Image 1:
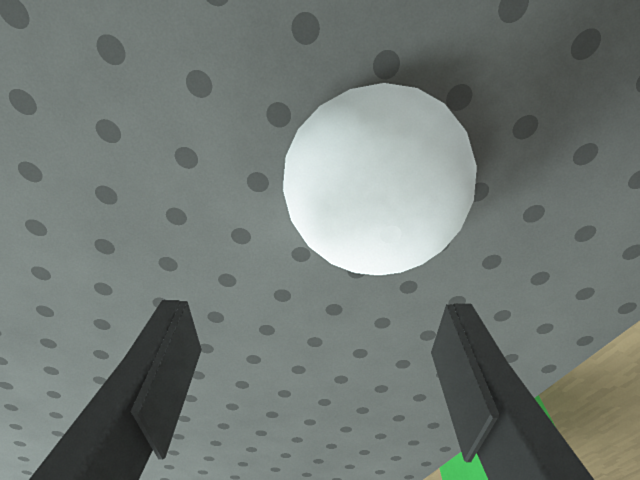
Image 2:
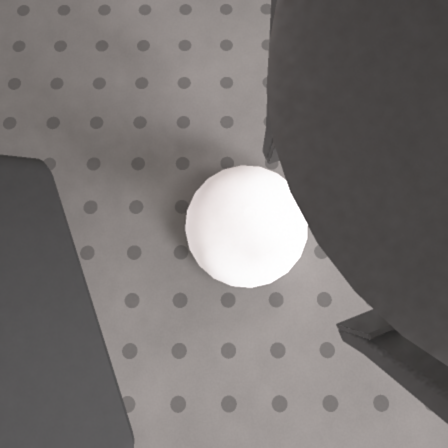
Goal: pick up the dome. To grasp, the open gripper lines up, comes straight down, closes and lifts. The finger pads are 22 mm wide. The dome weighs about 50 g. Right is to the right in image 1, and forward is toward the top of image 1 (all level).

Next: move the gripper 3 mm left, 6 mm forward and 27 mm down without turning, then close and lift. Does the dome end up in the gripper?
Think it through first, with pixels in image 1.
Open fingertips: [205, 253] and [411, 256]
Their height above the table: 22 mm
Way in: a finger hits the dome at [424, 248].
Answer: No.

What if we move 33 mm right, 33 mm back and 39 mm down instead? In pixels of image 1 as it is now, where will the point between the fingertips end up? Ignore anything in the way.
[392, 307]

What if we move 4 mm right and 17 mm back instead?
[328, 363]

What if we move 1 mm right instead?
[321, 327]
